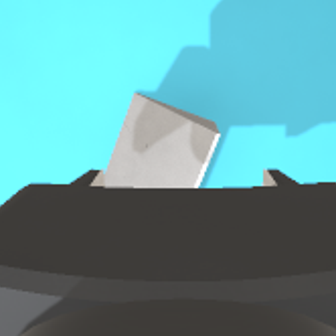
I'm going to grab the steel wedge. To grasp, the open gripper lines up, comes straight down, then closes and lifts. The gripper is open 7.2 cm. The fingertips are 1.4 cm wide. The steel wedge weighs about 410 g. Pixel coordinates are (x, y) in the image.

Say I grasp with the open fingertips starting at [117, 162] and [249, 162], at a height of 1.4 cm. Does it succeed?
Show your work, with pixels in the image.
Way in: clear.
The fingers overlap it by 2.0 cm from their tips.
They meet a corner or a slope.
That's too steep for friction to hold.
Answer: No
